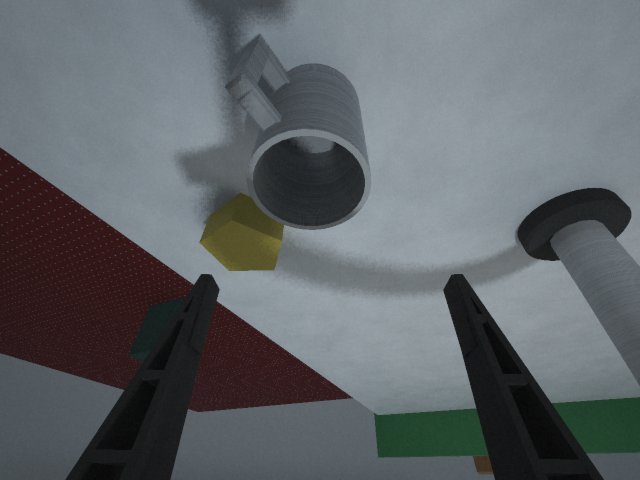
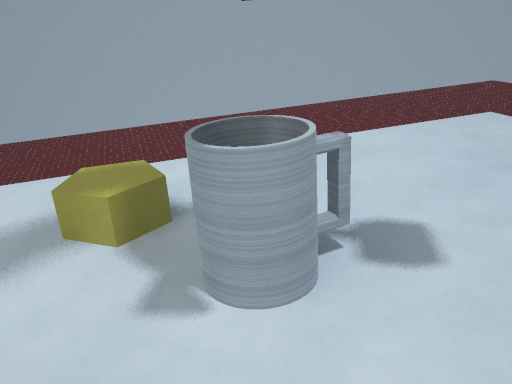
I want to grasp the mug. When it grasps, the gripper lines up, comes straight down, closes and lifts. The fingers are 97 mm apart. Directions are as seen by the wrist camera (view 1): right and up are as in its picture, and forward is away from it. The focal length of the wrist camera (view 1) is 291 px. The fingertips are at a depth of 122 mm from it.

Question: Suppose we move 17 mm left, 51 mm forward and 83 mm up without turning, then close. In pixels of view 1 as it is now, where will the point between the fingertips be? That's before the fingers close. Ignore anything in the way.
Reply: (299, 131)

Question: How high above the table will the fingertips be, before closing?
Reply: 60 mm

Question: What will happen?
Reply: It's held firmly, and lifts cleanly.

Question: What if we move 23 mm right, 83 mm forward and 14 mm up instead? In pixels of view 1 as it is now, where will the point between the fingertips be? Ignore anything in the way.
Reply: (358, 245)

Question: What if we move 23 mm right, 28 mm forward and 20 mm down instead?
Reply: (372, 312)

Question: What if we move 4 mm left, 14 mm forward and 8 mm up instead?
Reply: (320, 261)

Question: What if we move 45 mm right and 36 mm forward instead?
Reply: (411, 272)

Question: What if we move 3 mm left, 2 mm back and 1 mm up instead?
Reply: (324, 281)

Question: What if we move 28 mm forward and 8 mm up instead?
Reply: (328, 257)

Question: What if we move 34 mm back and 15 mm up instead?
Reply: (333, 247)
